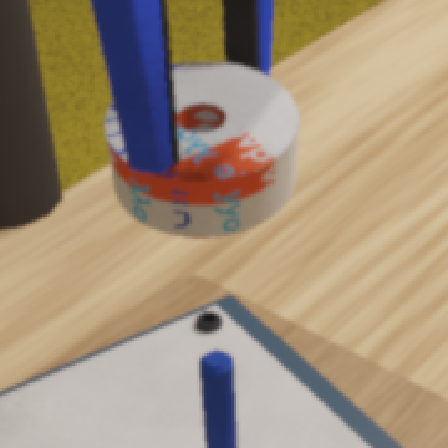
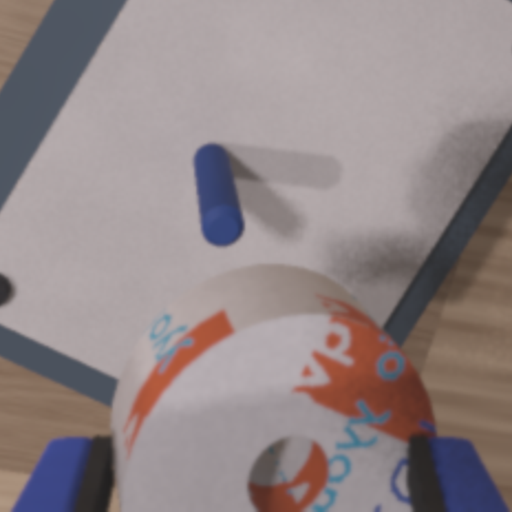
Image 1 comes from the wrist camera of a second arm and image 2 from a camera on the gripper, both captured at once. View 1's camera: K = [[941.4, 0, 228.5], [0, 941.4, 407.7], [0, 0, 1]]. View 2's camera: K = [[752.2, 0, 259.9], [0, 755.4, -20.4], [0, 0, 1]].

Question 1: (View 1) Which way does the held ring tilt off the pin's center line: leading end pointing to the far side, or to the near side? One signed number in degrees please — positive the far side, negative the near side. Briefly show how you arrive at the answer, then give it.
If it were straight, the held ring would be seen about 60° from end-on
It's seen about 51° from end-on
Its back end leans 60 - 51 = 9° to the near side, so its leading end points to the far side
Answer: +9
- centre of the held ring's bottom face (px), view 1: (204, 176)
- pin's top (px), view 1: (216, 357)
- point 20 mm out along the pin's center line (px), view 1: (210, 265)
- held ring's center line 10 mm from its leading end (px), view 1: (201, 121)
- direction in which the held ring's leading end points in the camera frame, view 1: [0.02, 0.60, 0.80]
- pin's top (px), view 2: (223, 229)
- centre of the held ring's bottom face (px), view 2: (255, 403)
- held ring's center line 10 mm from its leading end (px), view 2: (286, 472)
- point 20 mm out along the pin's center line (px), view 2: (237, 307)
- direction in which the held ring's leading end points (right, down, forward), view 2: [-0.27, -0.05, 0.96]
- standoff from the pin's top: 36.5 mm
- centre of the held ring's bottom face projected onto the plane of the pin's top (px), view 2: (223, 230)
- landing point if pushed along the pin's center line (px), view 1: (215, 357)
